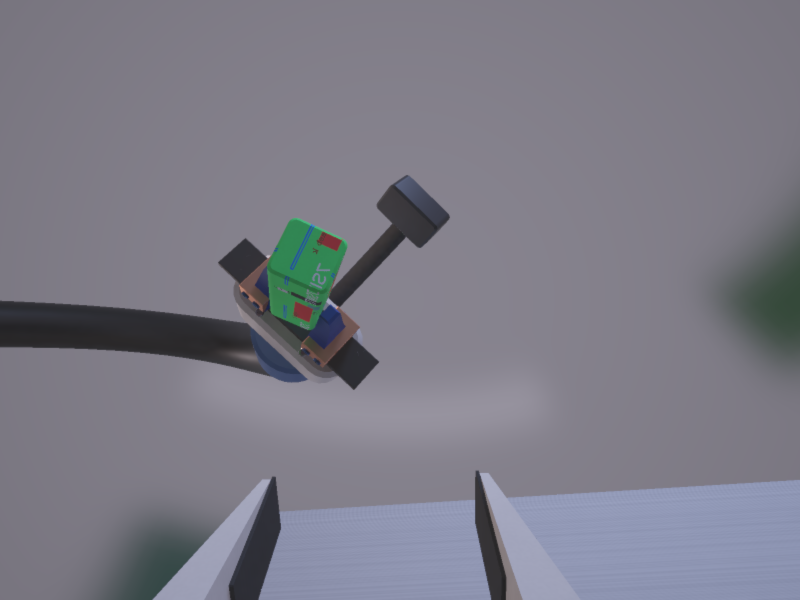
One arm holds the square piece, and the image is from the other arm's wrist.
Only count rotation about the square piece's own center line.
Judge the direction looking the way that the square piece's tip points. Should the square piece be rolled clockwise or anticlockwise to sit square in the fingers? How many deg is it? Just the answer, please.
Anticlockwise, 20°
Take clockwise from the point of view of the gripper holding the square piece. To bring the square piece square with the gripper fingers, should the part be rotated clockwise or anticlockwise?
Anticlockwise
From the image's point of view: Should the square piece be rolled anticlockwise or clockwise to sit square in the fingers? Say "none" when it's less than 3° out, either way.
Clockwise
